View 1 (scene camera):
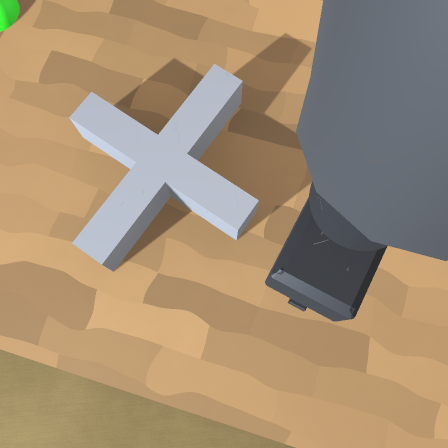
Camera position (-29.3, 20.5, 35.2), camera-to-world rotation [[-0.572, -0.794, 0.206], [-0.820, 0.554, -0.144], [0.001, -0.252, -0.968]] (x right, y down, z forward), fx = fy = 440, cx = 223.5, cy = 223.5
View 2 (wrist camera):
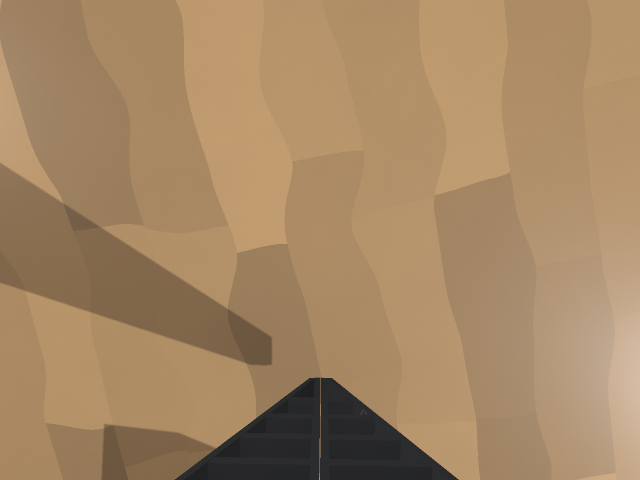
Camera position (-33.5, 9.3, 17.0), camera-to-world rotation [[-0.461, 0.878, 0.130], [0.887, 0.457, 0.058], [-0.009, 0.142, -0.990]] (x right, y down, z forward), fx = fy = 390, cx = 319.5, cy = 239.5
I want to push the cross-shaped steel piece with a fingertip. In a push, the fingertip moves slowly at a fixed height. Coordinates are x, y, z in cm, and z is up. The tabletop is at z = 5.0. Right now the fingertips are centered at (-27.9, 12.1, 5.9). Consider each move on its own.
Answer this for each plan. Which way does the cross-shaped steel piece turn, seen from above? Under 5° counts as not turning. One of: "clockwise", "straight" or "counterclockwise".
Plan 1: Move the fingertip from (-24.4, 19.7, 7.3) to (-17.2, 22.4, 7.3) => clockwise
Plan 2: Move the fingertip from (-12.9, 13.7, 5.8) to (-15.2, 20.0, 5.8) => counterclockwise
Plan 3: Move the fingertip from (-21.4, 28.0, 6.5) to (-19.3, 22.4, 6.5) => straight
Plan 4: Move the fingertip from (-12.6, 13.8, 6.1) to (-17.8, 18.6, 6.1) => counterclockwise
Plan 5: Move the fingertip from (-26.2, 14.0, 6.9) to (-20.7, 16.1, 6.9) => straight
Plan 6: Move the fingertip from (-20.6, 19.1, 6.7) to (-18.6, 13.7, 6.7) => counterclockwise
